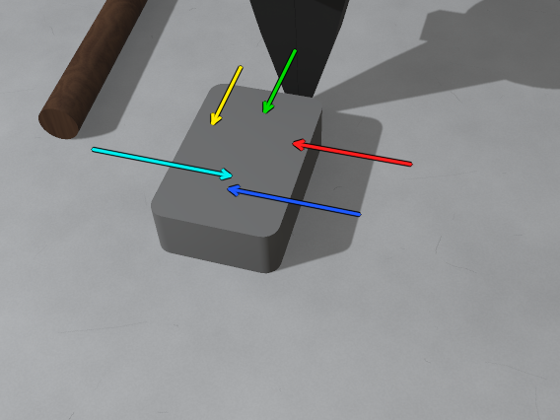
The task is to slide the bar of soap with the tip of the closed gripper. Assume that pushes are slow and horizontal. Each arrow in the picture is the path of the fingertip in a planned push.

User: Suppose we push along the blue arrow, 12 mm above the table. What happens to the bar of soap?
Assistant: It slides, and turns clockwise by about 20° (seen from above).
